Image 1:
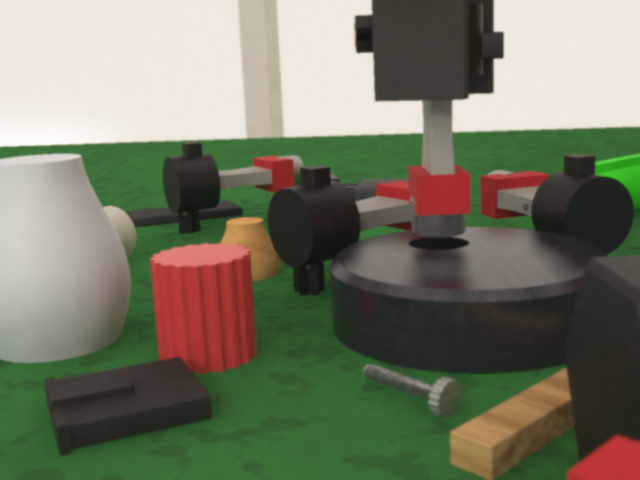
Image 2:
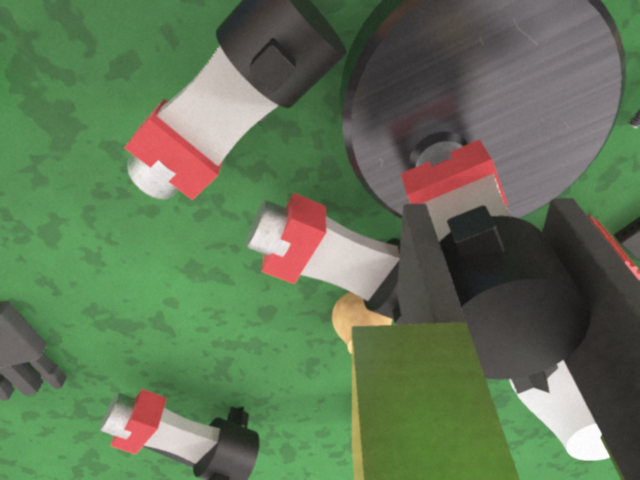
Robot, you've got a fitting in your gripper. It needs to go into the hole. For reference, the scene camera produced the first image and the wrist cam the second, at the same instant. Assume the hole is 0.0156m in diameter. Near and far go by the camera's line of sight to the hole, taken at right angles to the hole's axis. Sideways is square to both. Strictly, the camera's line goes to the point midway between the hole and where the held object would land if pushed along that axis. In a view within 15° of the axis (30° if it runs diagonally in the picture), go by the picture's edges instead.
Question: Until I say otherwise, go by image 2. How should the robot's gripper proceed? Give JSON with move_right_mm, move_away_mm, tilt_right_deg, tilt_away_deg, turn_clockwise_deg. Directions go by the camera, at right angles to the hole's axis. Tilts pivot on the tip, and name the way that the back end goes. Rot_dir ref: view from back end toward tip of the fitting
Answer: {"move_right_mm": 0.0, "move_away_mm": 0.0, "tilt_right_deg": 0, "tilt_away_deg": 0, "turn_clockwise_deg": 0}
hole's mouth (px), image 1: (438, 243)
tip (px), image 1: (438, 232)
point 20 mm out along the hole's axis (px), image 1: (437, 165)
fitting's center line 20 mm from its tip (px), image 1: (437, 154)
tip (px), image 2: (442, 165)
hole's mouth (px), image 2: (440, 160)
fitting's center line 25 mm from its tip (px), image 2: (467, 222)
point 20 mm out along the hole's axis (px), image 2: (458, 202)
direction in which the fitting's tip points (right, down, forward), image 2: [-0.02, -0.58, 0.81]
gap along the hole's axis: 2.9 mm
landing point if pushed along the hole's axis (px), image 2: (440, 160)
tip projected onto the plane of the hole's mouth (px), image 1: (438, 243)
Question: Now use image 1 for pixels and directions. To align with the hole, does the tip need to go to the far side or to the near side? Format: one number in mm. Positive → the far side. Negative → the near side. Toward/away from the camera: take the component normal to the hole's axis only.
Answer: 0.0
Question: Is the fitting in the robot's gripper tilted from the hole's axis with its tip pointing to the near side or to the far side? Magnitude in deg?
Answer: 0.0 degrees
